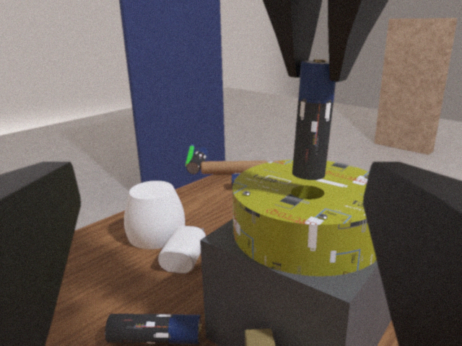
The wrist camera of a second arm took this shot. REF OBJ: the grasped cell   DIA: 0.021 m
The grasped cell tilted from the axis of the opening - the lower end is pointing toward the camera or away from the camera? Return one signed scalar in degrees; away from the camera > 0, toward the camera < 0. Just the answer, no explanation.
-3
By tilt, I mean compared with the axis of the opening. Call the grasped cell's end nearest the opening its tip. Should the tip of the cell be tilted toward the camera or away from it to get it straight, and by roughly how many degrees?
Away from the camera, 3°
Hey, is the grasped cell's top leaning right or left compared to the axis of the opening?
Right
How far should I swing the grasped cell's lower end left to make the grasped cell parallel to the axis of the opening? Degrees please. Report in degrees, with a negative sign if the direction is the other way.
-2
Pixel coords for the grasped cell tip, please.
(308, 174)
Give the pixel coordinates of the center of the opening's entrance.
(307, 192)
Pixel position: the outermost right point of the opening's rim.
(324, 193)
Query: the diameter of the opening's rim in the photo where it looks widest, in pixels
34
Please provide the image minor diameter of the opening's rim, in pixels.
14
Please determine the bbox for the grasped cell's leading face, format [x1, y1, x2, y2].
[292, 169, 325, 180]
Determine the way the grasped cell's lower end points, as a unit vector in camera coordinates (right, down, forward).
[-0.03, 0.94, 0.35]
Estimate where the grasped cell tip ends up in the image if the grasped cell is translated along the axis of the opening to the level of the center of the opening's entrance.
(307, 192)
